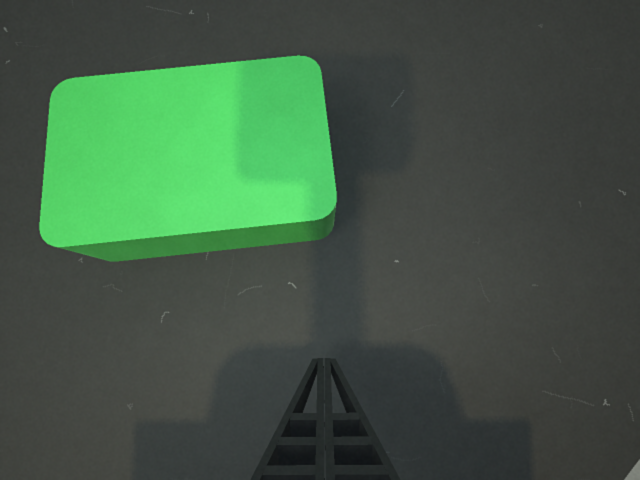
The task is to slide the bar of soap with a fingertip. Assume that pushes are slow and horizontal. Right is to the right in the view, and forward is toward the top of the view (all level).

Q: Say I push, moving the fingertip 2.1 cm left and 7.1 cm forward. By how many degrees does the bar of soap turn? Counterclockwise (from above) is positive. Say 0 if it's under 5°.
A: 22

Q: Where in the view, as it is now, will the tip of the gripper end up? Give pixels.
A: [268, 163]

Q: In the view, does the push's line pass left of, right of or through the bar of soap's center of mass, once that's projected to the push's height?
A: Right of it

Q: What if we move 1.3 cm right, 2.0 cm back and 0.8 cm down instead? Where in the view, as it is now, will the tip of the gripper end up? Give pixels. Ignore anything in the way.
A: [361, 424]

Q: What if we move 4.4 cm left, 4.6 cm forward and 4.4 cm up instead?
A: [137, 180]

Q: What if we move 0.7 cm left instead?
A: [302, 363]

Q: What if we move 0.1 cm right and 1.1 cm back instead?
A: [327, 398]
